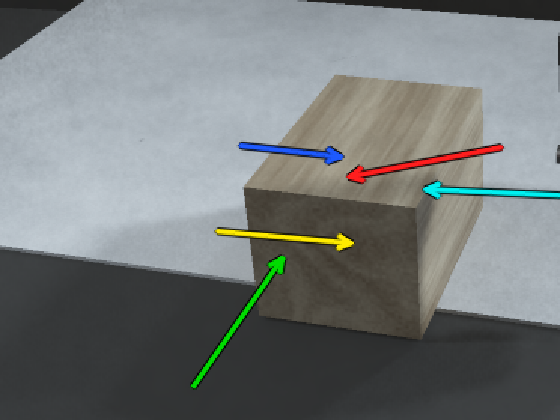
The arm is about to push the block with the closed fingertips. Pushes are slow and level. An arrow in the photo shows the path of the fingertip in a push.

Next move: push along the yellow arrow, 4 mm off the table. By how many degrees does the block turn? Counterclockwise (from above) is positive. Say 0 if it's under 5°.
0
